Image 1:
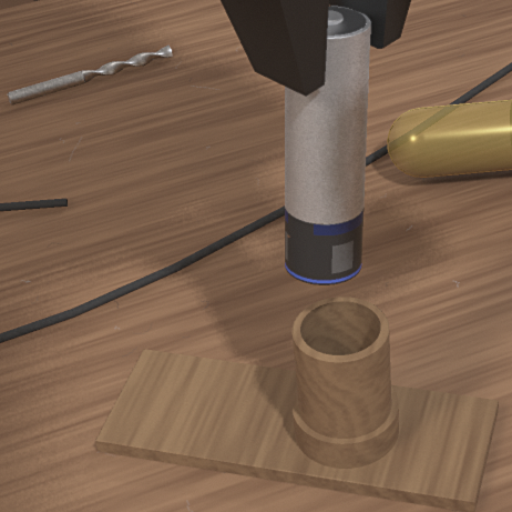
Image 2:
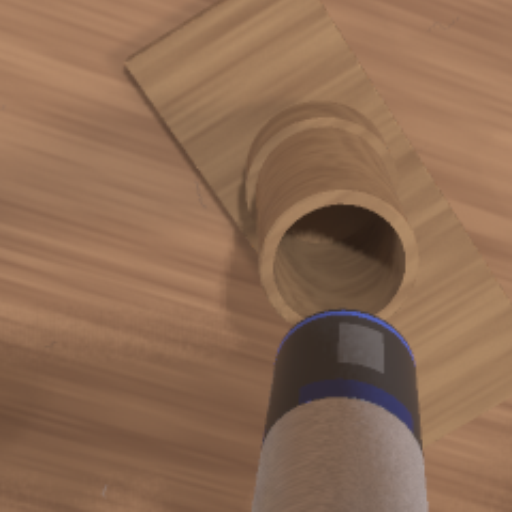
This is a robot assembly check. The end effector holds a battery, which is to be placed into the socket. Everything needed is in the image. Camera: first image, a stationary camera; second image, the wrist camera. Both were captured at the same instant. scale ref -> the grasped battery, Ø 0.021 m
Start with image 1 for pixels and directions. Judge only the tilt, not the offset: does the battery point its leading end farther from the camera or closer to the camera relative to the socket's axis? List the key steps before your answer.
If it were straight, the battery would be seen about 51° from end-on
It's seen about 58° from end-on
Its rear end leans 58 - 51 = 7° farther from the camera, so its leading end points closer to the camera
=> closer

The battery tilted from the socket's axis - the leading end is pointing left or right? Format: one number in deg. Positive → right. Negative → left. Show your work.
Leading end at (323, 265)
50 mm back along its center line: (326, 96)
If it were straight, that would be at (312, 109)
The difference has a component of 15.1 px right
At about 4.01 px/mm, that's 15.1 / 4.01 = 3.8 mm
Its rear end leans asin(3.8 / 50) = 4° that way, so its leading end points left
=> -4

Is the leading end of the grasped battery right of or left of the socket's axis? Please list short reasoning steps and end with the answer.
Leading end at (323, 265), socket at (340, 327)
Gap along the axis ≈ 17.7 mm
Pushed straight in, it lands at (326, 314)
Its miss has a component of 13.1 px left
Scale that way ≈ 3.59 px/mm
Offset = 13.1 / 3.59 = 3.6 mm
=> left

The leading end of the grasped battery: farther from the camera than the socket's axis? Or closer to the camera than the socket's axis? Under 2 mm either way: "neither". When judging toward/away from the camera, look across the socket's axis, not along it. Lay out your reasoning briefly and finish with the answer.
Image 1: leading end at (323, 265), socket at (340, 327)
Image 2: leading end at (345, 368), socket at (339, 266)
Let g be the gap along the axis, d the offset away from image 1's camera, and s the offset to the right in image 1
s ≈ -3.7 mm
In image 1 it looks 17.1 mm out along the axis: 0.74 g + 0.67 d = 17.1
In image 2 it looks -2.6 mm across the axis (right is positive): -0.8 d - 0.6 s = -2.6
Solving: g = 17.7 mm, d = 6.0 mm
=> farther
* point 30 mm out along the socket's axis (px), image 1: (335, 242)
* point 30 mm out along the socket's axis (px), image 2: (365, 379)
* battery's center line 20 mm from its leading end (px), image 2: (341, 473)
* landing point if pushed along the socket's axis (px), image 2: (332, 303)
